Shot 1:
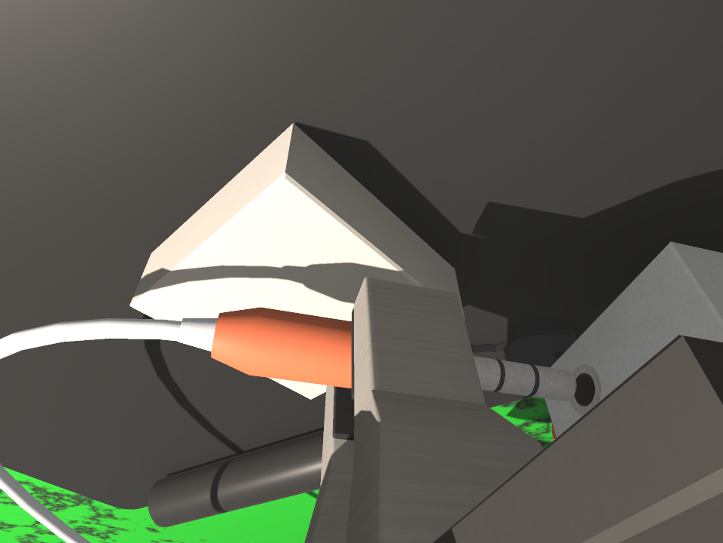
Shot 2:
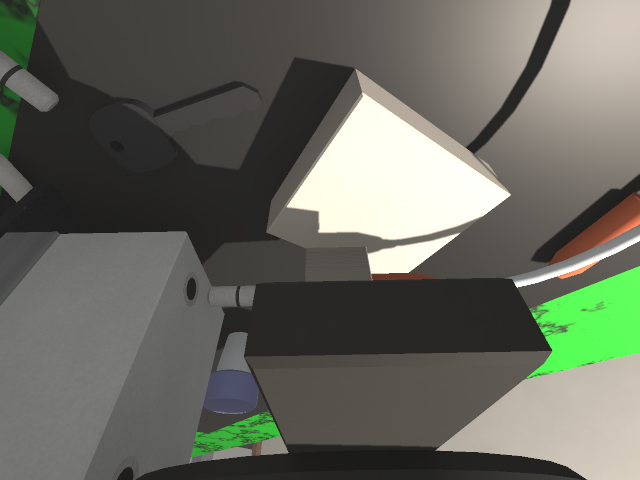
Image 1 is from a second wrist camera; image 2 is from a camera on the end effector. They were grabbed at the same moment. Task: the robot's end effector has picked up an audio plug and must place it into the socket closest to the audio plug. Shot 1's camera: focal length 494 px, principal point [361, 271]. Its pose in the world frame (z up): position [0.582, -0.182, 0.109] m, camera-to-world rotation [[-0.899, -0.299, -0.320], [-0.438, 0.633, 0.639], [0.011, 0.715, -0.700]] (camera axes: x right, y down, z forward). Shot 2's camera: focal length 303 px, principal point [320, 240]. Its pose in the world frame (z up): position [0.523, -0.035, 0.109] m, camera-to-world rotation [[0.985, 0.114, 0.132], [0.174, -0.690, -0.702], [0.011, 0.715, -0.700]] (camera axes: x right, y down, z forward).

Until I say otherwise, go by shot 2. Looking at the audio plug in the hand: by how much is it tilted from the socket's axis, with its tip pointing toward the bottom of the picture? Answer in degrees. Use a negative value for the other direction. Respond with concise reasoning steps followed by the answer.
Tip at [209, 296]
10 mm back along its center line: [241, 296]
If it were straight, that would be at [241, 296]
The difference has a component of 0.0 px toward the top of the picture
At about 3.24 px/mm, that's 0.0 / 3.24 = 0.0 mm
Its back end leans asin(0.0 / 10) = 0° that way
So: 0

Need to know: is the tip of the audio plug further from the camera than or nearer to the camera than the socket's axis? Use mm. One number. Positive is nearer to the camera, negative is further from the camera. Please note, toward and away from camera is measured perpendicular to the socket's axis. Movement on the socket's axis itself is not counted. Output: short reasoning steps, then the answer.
Shot 2: tip at [209, 296], socket at [191, 288]
Shot 1: tip at [569, 386], socket at [584, 389]
Let g be the gap along the axis, d the offset away from shot 2's camera, and s the offset downward in shot 2
s ≈ 2.5 mm
In shot 2 it looks 5.4 mm out along the axis: 0.92 g + 0.39 d - 0.01 s = 5.4
In shot 1 it looks -0.3 mm across the axis (down is positive): -0.94 d + 0.33 s = -0.3
Solving: g = 5.4 mm, d = 1.2 mm
So: -1.2
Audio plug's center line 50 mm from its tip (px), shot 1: [334, 352]
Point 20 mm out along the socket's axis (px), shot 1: [499, 377]
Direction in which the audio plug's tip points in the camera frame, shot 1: [0.97, 0.17, 0.19]
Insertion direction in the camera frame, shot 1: [0.97, 0.17, 0.19]
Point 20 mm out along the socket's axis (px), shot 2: [255, 287]
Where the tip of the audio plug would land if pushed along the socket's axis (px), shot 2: [192, 297]
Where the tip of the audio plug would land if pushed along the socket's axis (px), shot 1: [592, 389]

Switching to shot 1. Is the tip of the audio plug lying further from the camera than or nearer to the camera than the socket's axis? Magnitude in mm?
Nearer, 2.7 mm
